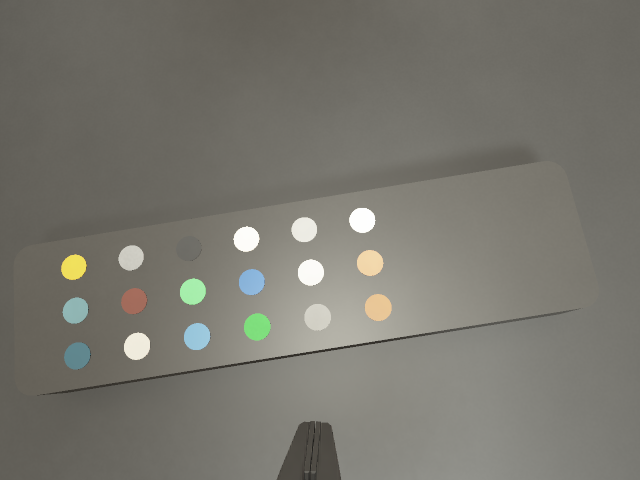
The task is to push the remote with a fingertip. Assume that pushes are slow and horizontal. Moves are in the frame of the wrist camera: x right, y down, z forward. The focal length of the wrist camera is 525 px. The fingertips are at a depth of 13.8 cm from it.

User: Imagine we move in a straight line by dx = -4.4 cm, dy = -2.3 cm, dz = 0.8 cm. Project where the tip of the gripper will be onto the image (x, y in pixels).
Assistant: [157, 334]

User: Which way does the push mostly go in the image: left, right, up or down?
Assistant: left

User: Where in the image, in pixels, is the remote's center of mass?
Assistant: [298, 280]

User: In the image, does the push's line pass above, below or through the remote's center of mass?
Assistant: Below it

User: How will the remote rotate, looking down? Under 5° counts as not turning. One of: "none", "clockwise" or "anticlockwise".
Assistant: clockwise

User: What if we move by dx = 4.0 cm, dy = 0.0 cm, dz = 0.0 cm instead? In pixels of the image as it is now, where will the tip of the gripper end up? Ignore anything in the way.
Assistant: [468, 428]
